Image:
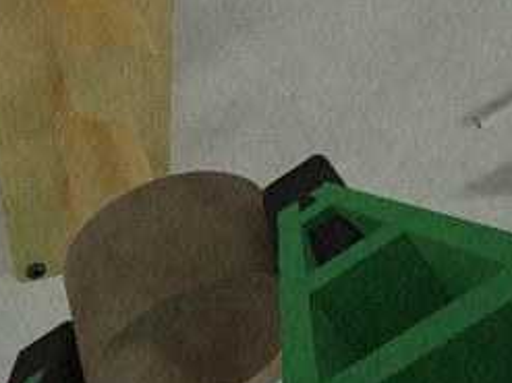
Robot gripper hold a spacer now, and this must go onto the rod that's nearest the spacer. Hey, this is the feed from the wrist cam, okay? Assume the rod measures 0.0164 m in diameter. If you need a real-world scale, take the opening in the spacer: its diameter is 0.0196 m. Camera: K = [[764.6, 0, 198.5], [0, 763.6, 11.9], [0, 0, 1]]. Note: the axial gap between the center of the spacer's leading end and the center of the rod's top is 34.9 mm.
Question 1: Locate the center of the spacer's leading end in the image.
x=172, y=248
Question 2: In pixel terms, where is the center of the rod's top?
x=117, y=84
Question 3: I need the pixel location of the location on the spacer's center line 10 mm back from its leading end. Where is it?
x=195, y=314
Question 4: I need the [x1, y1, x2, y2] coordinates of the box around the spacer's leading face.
[62, 169, 273, 318]
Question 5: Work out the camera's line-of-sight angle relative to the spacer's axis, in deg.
55
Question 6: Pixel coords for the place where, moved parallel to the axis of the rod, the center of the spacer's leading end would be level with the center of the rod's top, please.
x=113, y=80
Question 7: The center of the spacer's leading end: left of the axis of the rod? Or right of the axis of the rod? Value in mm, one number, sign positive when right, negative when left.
-0.4
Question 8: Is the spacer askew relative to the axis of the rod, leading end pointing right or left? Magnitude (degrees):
0 degrees
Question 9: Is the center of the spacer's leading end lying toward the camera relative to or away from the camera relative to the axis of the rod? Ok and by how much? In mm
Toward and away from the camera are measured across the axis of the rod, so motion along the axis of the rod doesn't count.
1.3 mm toward
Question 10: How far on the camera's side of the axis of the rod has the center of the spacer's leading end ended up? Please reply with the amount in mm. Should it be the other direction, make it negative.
1.3
